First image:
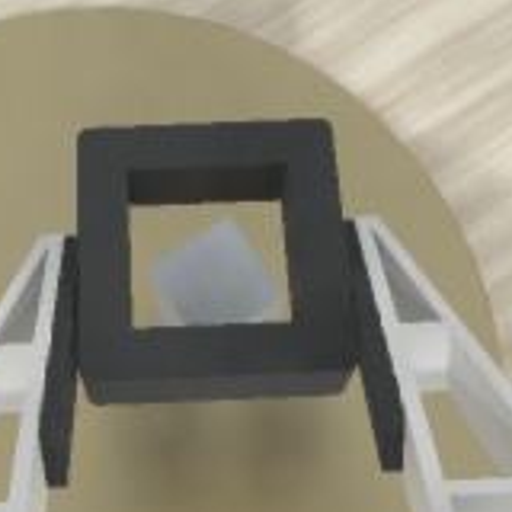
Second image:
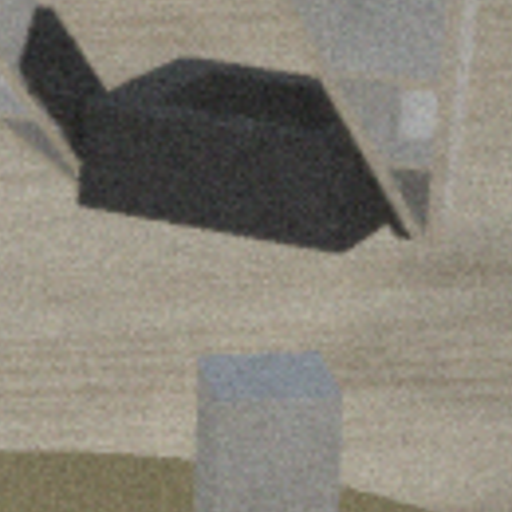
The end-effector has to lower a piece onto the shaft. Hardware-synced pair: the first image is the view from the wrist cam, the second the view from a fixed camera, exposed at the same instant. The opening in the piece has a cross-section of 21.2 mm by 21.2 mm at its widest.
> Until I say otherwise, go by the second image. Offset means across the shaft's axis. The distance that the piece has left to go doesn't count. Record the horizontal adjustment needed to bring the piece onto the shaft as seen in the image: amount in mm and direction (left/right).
2.4 mm right

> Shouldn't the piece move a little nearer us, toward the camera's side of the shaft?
No

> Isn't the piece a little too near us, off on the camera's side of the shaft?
Yes

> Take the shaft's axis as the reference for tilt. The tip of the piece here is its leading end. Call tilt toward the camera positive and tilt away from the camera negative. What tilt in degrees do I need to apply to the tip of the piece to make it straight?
-4.7°

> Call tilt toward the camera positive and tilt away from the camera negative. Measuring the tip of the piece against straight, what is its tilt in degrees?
+4.7°

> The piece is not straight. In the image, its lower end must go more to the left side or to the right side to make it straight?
right

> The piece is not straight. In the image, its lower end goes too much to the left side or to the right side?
left
